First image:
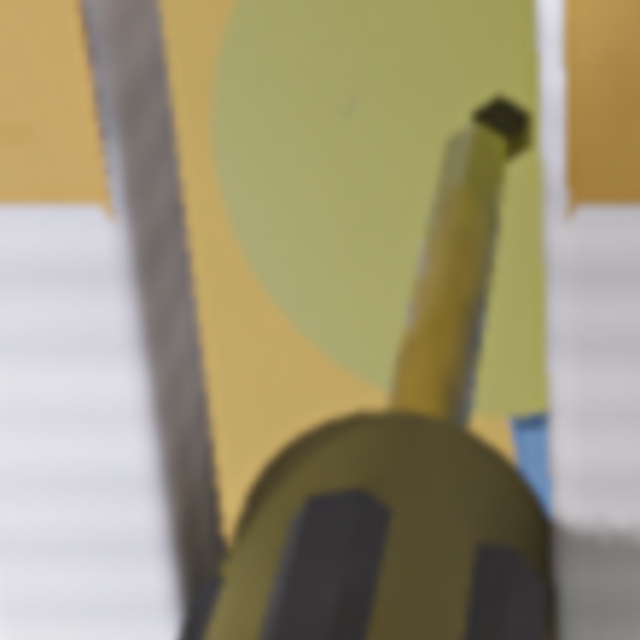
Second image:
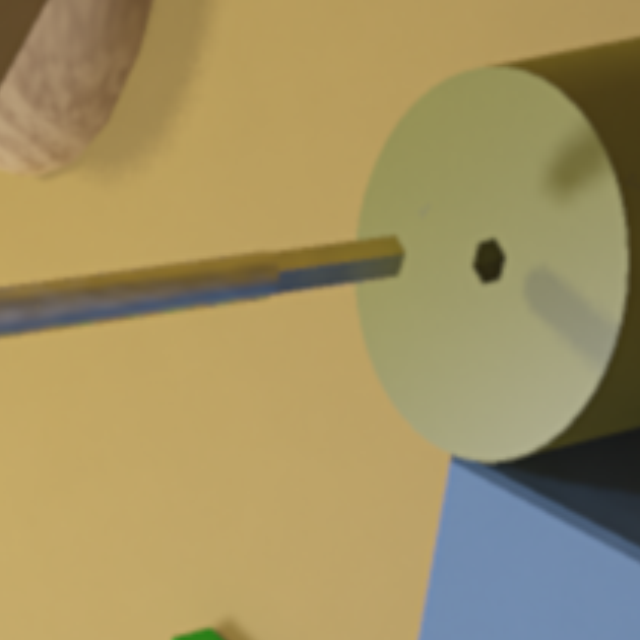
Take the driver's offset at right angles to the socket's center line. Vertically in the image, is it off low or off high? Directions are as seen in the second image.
High
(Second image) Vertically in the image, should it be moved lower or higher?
Lower
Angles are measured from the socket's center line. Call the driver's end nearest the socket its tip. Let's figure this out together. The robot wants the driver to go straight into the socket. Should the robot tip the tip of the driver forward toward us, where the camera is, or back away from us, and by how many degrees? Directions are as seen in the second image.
Forward toward us, 5 degrees.
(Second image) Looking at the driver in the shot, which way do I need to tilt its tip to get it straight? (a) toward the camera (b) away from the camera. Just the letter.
a
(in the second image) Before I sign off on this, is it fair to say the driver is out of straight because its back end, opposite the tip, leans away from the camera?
No
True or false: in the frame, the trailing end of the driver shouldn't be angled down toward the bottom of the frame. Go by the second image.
False
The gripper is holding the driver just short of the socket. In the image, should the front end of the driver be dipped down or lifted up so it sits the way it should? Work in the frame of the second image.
up
